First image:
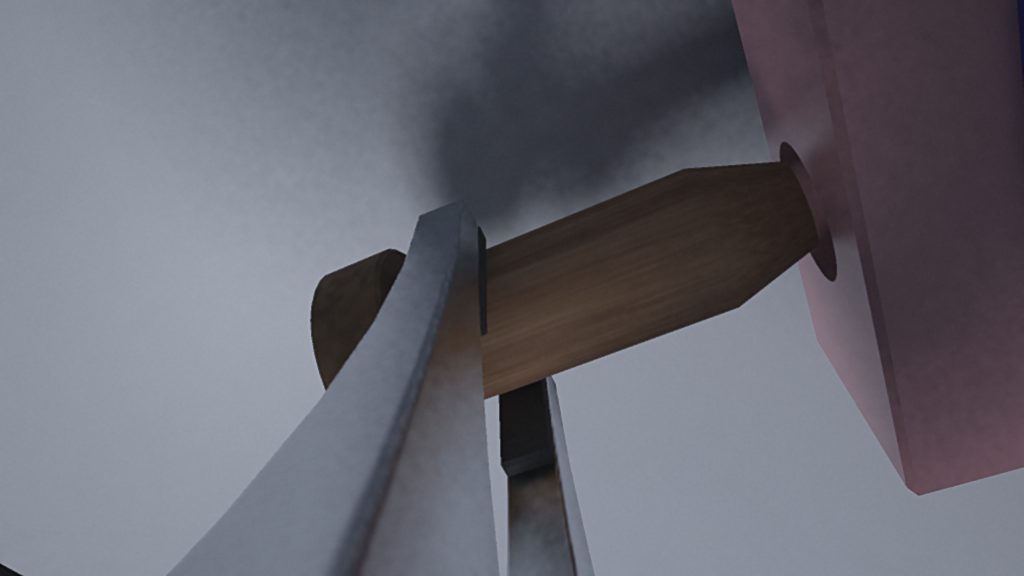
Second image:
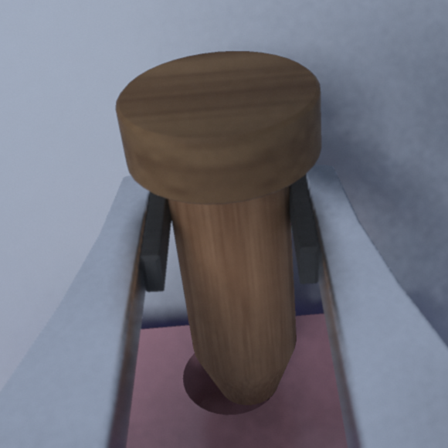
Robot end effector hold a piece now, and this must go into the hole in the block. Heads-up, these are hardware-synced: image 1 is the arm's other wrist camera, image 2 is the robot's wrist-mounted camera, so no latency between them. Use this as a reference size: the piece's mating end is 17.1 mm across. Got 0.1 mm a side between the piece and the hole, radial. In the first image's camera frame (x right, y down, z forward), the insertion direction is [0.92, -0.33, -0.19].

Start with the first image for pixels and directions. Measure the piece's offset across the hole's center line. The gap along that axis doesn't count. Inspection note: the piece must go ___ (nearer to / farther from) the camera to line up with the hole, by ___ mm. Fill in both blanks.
Farther from, 4 mm
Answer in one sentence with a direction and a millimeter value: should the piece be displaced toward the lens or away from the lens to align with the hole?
It should be displaced 4 mm away from the lens.
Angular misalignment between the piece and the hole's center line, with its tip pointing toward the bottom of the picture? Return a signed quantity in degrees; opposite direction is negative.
-2
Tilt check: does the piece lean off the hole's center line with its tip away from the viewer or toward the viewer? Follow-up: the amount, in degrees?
1° toward
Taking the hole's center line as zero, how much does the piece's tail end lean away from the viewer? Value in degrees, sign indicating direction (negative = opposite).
1
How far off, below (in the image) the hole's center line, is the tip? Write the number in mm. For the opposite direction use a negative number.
-1
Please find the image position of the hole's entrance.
[807, 211]
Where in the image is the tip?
[799, 204]
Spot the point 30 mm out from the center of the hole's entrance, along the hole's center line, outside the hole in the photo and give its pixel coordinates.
[565, 296]
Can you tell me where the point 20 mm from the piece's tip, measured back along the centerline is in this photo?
[631, 268]
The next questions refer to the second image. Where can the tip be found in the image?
[249, 380]
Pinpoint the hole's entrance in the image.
[231, 374]
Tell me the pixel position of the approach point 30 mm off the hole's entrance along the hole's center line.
[221, 240]
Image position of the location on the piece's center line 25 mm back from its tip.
[237, 270]
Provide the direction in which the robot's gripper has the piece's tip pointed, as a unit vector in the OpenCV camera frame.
[0.08, 0.84, 0.54]
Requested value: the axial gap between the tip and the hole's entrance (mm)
1
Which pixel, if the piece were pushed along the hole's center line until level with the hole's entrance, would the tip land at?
[249, 385]
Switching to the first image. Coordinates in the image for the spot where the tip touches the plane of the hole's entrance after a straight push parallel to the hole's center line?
[810, 200]
